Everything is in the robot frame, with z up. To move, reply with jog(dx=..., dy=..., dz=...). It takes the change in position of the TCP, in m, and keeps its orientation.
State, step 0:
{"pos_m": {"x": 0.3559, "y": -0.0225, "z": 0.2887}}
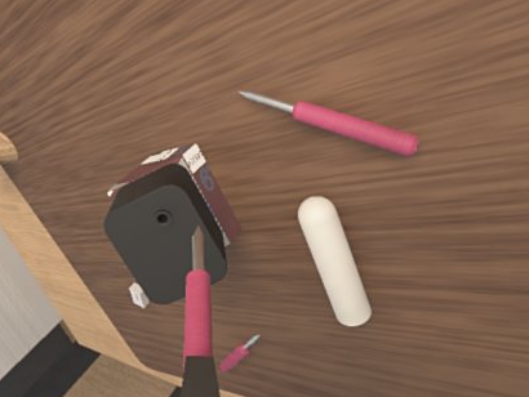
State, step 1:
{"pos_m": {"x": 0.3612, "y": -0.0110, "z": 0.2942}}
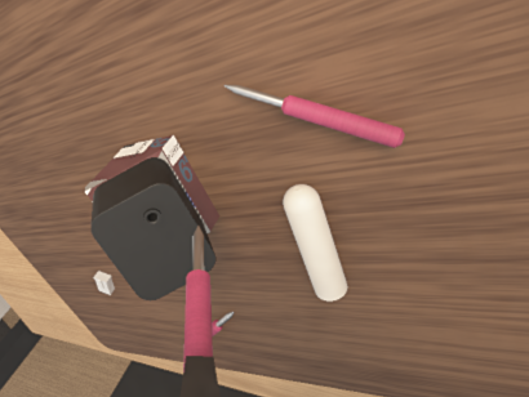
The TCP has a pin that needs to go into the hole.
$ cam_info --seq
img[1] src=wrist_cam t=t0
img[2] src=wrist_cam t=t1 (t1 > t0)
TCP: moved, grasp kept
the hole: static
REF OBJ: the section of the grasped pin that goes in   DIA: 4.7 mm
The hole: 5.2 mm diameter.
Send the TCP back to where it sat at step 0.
jog(dx=-0.0053, dy=-0.0115, dz=-0.0055)
